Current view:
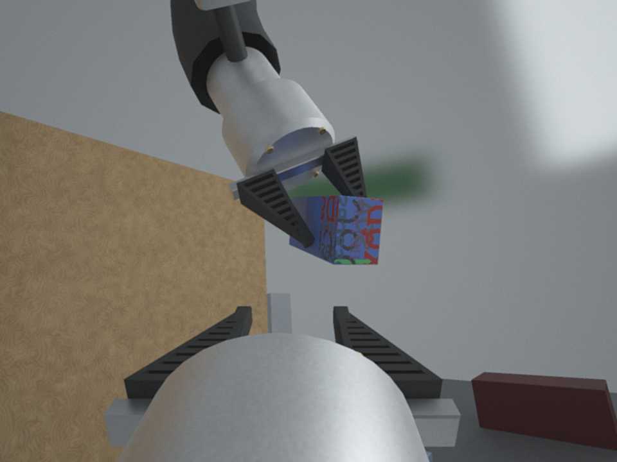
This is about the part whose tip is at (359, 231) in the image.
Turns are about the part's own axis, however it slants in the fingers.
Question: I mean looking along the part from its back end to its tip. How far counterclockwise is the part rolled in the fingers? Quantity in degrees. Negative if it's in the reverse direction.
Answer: 26

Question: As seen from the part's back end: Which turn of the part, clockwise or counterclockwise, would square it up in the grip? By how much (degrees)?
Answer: 26° clockwise
